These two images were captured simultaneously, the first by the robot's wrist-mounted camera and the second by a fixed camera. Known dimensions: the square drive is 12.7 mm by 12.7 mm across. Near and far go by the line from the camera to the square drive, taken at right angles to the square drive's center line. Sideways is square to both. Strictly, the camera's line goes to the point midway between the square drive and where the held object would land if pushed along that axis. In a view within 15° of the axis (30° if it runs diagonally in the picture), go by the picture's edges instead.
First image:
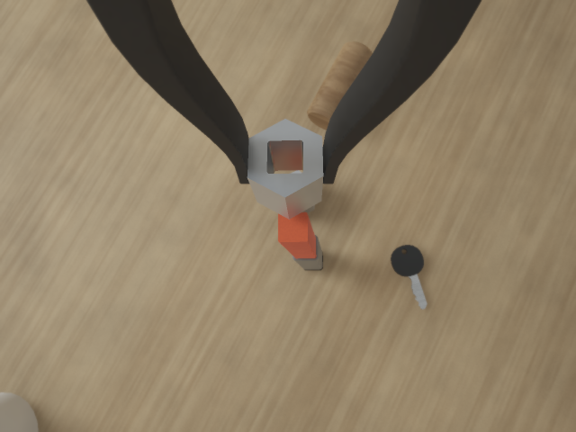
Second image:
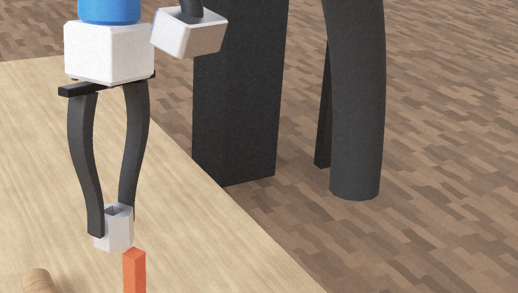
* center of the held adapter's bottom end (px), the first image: (289, 184)
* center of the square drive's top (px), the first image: (292, 227)
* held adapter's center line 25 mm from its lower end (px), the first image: (285, 159)
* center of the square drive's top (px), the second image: (133, 253)
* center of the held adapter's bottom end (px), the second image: (114, 242)
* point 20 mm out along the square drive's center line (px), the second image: (133, 230)
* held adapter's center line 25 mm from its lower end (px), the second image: (112, 213)
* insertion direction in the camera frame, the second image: [-0.06, 0.90, 0.44]
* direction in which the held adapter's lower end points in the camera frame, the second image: [-0.02, 0.94, 0.35]
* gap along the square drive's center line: 0.2 cm
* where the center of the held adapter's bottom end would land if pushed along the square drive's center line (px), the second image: (114, 245)
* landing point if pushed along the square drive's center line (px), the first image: (289, 186)
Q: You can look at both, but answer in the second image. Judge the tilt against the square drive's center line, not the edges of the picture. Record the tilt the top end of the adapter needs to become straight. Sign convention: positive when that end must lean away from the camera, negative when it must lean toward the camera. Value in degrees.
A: -6.1°
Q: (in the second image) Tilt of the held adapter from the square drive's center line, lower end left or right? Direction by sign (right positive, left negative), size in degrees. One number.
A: 1.0
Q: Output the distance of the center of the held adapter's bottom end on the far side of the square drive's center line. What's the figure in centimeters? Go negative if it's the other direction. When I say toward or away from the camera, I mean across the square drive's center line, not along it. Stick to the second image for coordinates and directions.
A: 1.2
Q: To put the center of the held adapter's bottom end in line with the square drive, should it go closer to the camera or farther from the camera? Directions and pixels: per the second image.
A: closer
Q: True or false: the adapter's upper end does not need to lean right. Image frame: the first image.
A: true
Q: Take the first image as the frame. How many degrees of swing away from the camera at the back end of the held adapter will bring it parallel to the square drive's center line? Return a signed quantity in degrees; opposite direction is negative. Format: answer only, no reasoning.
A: -2.9
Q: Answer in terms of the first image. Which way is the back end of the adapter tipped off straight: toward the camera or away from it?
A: The back end is tipped away from the camera.
